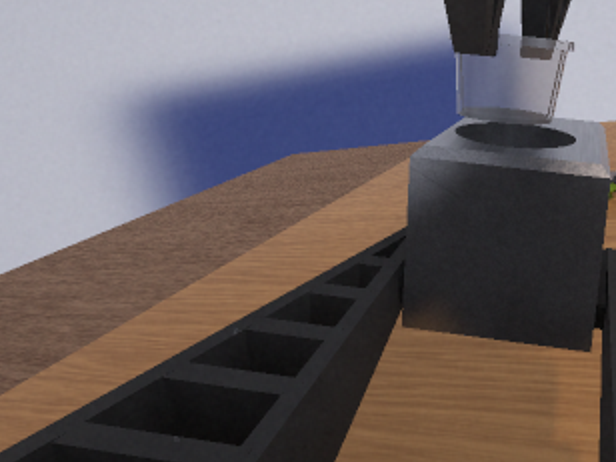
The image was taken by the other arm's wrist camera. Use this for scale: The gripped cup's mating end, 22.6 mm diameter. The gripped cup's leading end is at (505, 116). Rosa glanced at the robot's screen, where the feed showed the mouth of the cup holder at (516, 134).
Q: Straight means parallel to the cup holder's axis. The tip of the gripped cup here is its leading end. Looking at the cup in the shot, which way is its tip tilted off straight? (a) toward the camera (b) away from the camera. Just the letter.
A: a
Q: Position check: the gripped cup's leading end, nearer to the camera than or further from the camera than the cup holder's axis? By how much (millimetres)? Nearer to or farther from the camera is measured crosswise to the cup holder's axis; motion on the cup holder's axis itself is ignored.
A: Can't tell exactly from this view: somewhere between 1.0 mm further and 11.0 mm further. A closer look or another angle would help.
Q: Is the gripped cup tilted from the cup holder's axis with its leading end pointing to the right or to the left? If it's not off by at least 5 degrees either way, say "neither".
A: neither
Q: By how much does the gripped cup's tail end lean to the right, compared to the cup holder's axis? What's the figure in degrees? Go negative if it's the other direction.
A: 0.9
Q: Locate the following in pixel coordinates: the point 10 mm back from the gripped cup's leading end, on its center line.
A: (509, 74)
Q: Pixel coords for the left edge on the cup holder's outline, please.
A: (455, 129)
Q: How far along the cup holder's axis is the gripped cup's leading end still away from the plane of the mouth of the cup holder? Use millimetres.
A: 2.8 mm
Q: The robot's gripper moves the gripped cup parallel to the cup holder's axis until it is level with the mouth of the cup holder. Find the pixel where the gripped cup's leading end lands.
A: (504, 128)
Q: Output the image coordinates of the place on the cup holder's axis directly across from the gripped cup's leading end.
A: (517, 122)
